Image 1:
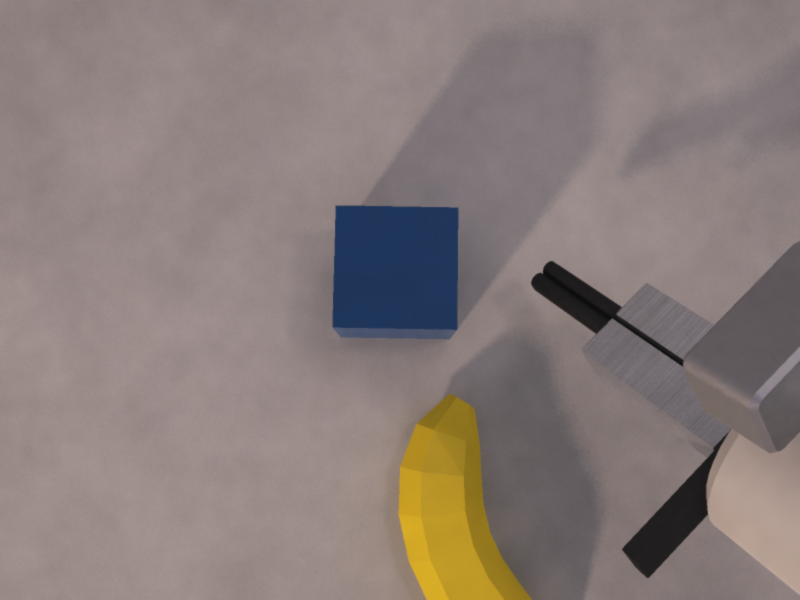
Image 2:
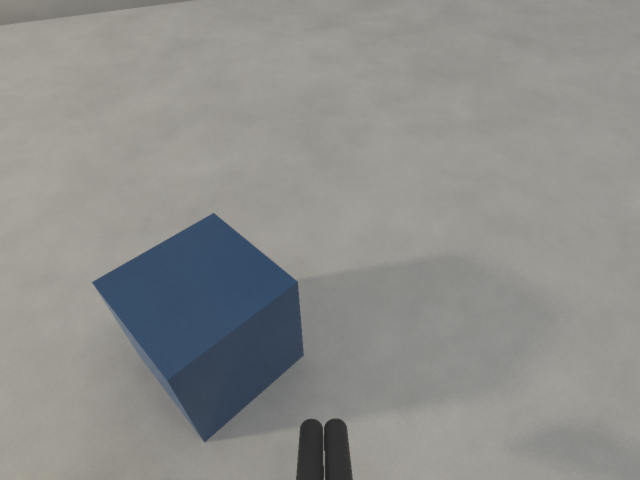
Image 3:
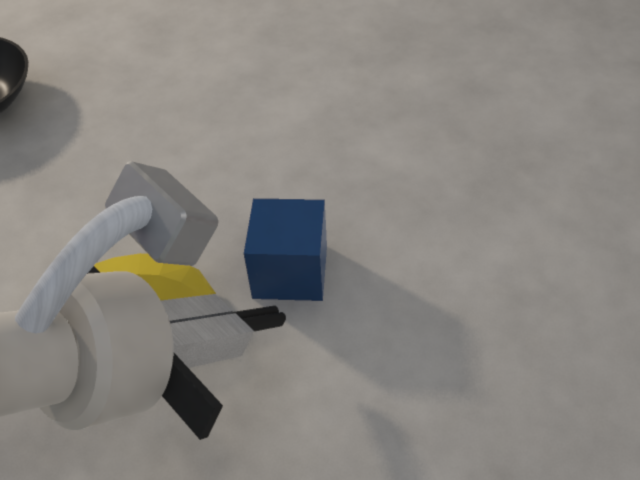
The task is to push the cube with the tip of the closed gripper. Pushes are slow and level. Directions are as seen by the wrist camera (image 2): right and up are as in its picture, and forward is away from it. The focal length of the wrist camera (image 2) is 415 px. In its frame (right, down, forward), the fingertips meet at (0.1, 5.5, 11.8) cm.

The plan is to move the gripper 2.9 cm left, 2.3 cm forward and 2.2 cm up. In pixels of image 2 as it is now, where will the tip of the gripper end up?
(237, 336)

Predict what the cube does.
It slides along with almost no turn.
